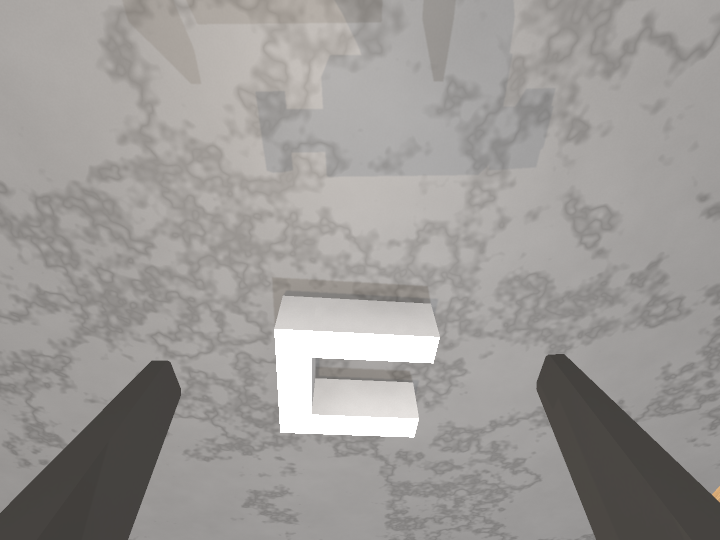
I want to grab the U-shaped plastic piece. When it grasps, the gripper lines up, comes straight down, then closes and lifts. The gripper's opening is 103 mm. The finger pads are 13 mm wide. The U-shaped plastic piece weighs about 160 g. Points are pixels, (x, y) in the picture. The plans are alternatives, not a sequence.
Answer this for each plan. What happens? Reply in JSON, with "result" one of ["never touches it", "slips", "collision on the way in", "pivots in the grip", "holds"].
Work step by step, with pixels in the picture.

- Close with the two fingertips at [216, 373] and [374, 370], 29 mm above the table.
Way in: clear.
The fingers overlap it by 4 mm from their tips.
Width at the pads: 23 mm
Once gripped, the pads press on it head-on.
Weight: about 160 g
Center of mass: [340, 370], 31 mm horizontally from the middle of where it's gripped
The pads can hold that.
Answer: {"result": "holds"}

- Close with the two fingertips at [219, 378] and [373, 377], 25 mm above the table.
Way in: clear.
The fingers overlap it by 7 mm from their tips.
Width at the pads: 23 mm
Once gripped, the pads press on it head-on.
Weight: about 160 g
Center of mass: [340, 370], 30 mm horizontally from the middle of where it's gripped
The pads can hold that.
Answer: {"result": "holds"}

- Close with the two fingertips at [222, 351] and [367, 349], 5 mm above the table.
Way in: clear.
The fingers overlap it by 28 mm from their tips.
Width at the pads: 23 mm
Once gripped, the pads press on it head-on.
Weight: about 160 g
Center of mass: [340, 370], 31 mm horizontally from the middle of where it's gripped
The pads can hold that.
Answer: {"result": "holds"}
